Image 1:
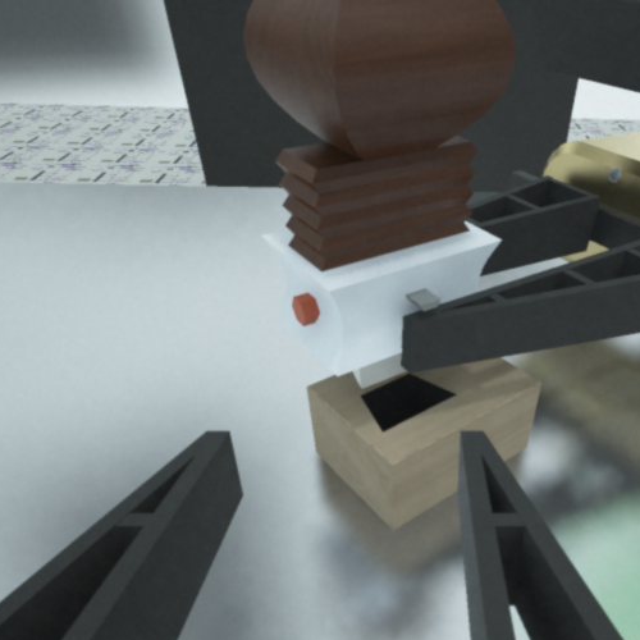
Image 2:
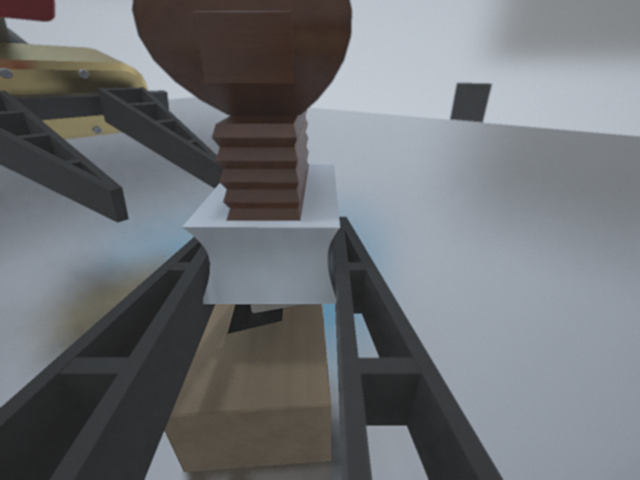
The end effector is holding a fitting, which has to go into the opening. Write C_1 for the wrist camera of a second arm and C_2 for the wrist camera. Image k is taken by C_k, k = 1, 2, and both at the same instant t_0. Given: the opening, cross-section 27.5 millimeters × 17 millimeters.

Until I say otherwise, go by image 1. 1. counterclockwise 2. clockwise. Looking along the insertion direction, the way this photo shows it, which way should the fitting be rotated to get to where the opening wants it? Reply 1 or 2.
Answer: 1
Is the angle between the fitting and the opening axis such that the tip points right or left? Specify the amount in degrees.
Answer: 0 deg
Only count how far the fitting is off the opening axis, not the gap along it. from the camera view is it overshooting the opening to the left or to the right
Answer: to the left
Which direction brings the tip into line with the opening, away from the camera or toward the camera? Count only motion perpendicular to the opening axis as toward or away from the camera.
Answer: Toward
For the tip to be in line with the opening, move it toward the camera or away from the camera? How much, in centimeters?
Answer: Toward, 0.79 cm
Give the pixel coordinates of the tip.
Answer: (385, 360)
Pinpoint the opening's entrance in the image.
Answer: (402, 398)
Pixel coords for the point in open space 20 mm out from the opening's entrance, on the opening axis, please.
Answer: (403, 338)
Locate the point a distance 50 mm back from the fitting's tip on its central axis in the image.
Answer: (380, 176)
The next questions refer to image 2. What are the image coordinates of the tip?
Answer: (284, 286)
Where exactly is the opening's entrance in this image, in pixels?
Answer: (259, 302)
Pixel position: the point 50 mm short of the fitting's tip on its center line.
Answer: (272, 135)
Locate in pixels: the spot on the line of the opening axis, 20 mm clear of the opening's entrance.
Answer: (252, 255)
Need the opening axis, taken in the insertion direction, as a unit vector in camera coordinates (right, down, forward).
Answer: [0.00, 0.87, 0.49]
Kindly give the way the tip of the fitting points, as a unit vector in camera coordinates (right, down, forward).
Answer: [0.00, 0.87, 0.49]
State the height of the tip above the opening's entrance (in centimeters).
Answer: 0.76 cm
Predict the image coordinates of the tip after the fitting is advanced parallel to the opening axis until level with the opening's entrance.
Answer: (285, 303)
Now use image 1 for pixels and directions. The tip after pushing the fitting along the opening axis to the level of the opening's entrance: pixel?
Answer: (385, 381)
